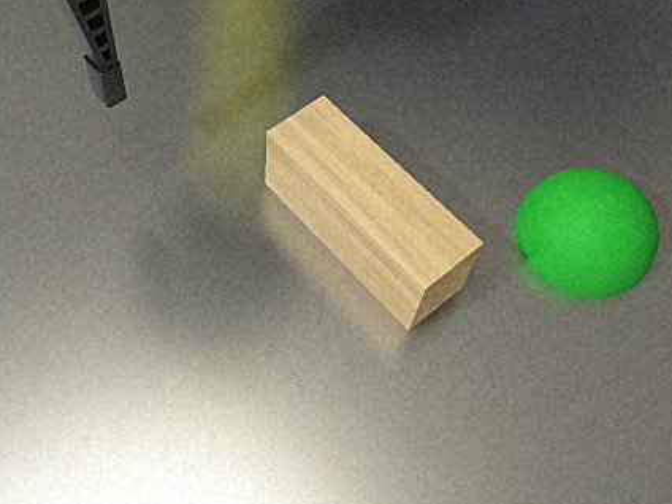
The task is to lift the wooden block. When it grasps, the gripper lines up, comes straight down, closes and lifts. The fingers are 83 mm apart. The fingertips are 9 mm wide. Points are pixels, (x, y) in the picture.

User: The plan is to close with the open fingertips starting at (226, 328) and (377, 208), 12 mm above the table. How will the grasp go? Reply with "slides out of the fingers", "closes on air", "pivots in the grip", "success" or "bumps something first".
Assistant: bumps something first
